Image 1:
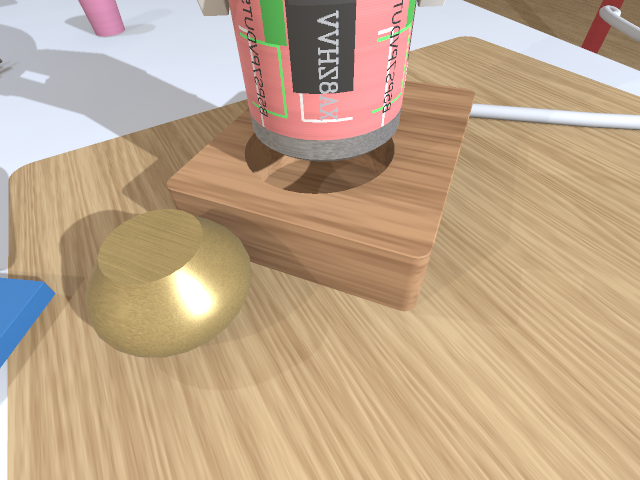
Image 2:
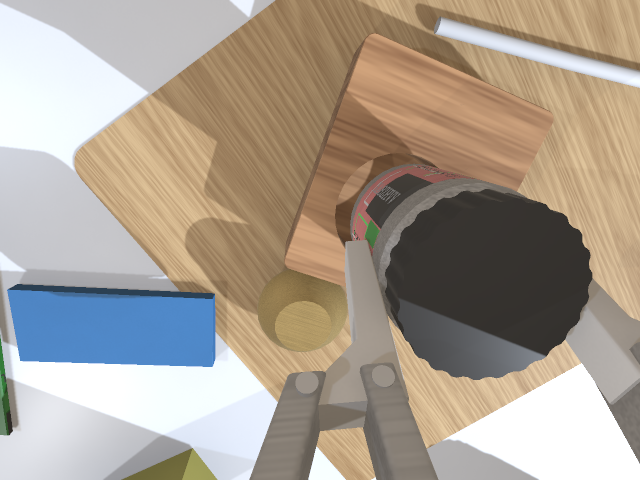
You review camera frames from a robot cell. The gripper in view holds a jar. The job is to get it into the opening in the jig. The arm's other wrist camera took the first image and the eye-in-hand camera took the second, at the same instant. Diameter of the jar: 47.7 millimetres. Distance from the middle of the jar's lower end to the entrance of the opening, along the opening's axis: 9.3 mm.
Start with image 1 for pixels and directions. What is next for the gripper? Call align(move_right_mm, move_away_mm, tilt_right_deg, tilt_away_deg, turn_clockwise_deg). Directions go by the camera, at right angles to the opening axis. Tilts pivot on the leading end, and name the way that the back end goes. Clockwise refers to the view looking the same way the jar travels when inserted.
align(-2.4, 1.1, 0, 0, 0)
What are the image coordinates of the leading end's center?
[325, 122]
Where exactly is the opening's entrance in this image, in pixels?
[319, 145]
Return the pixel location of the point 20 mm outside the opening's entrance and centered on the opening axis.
[316, 89]
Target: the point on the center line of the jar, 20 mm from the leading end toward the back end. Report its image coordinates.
[323, 59]
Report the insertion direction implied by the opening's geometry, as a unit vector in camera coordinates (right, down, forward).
[0.03, 0.68, 0.74]
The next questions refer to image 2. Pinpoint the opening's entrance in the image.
[395, 215]
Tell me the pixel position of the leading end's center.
[407, 222]
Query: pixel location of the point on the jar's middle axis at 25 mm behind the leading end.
[429, 240]
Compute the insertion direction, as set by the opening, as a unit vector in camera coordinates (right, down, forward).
[-0.06, -0.29, 0.96]
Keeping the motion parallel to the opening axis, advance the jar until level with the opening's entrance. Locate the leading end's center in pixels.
[401, 217]
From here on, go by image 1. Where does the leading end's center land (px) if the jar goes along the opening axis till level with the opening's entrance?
[326, 147]
